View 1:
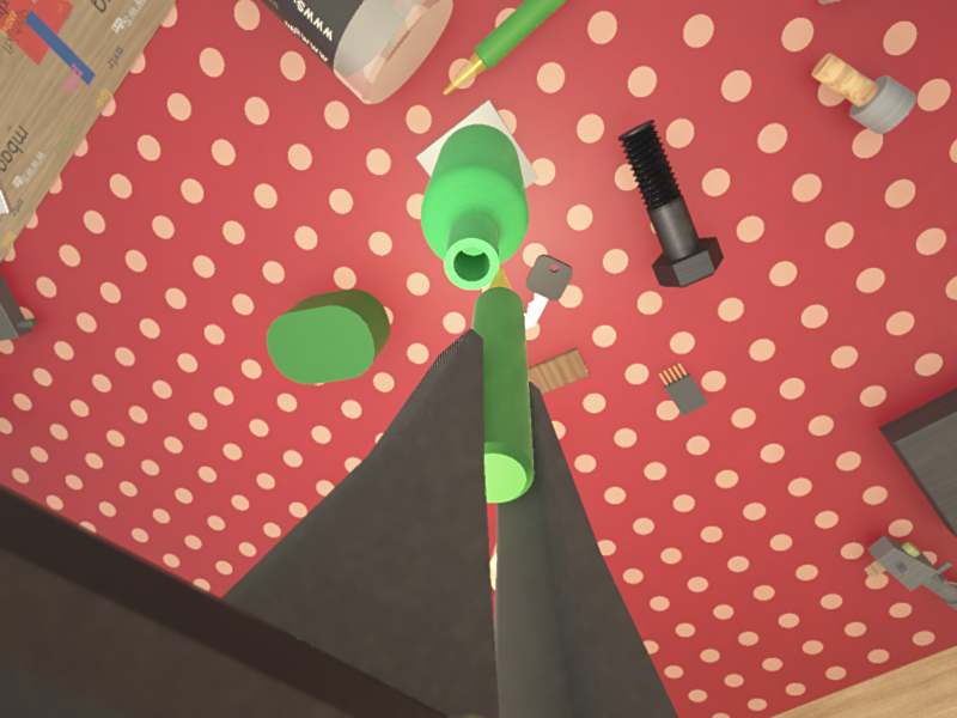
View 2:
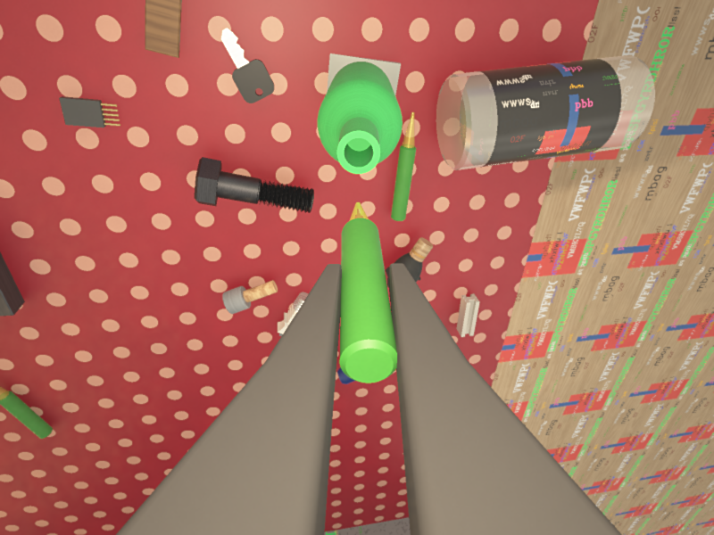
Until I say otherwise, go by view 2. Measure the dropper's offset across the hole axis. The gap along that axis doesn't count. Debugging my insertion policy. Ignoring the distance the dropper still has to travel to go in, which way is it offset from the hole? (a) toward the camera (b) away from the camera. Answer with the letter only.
b
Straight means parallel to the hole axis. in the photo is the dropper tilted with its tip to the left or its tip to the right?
left
